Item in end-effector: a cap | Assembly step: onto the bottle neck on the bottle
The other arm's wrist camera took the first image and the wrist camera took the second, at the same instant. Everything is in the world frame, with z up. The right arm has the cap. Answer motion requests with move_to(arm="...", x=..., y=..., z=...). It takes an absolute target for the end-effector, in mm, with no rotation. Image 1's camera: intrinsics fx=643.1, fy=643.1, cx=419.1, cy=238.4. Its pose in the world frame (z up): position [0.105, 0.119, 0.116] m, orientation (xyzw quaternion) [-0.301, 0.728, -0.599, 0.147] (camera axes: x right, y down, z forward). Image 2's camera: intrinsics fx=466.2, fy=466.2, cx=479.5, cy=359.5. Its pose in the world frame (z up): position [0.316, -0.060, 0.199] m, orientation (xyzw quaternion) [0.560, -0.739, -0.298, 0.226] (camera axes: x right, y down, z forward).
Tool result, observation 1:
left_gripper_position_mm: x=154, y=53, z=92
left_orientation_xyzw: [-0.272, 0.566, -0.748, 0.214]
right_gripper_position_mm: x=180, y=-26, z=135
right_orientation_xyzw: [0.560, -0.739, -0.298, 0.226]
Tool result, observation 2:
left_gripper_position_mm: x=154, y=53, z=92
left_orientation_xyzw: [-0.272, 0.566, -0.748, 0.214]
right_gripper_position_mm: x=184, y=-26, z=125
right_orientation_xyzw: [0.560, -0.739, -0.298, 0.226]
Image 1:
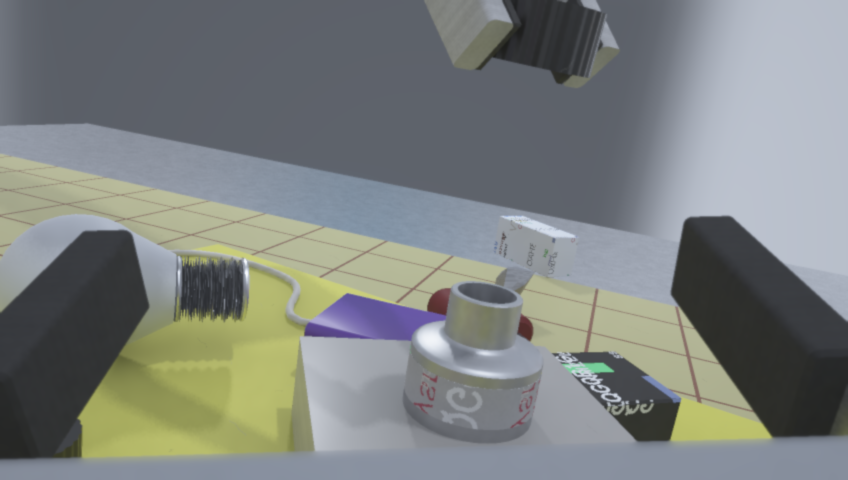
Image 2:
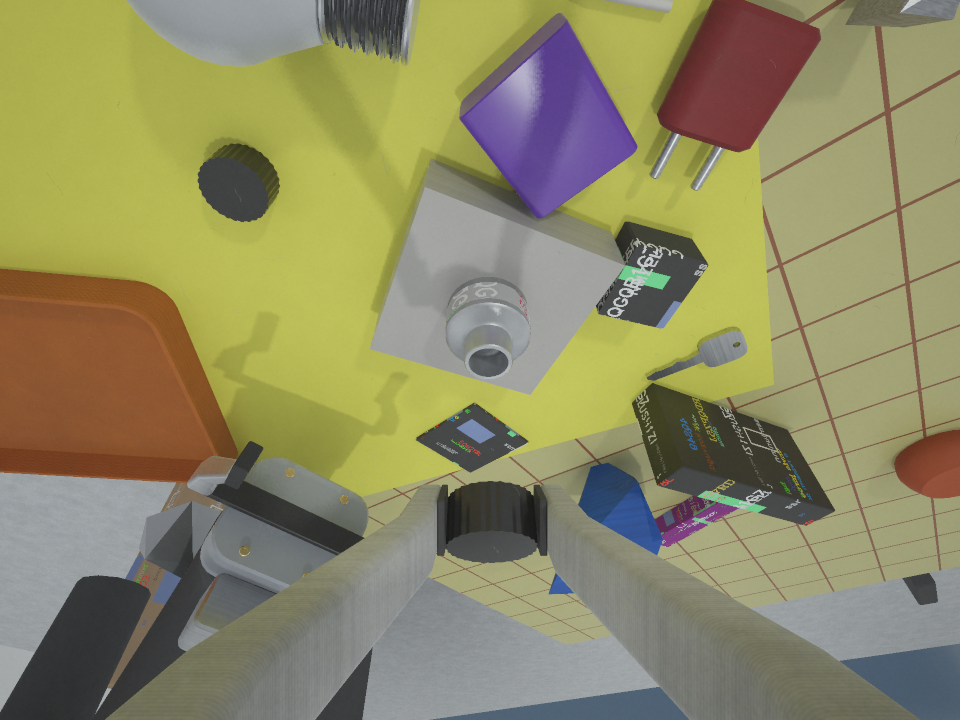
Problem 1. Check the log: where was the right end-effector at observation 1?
x=180, y=-26, z=135
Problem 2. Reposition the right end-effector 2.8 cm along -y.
move_to(arm="right", x=184, y=-54, z=125)
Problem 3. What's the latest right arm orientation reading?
[0.560, -0.739, -0.298, 0.226]
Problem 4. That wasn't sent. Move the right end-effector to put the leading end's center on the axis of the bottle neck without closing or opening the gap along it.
move_to(arm="right", x=186, y=-27, z=125)
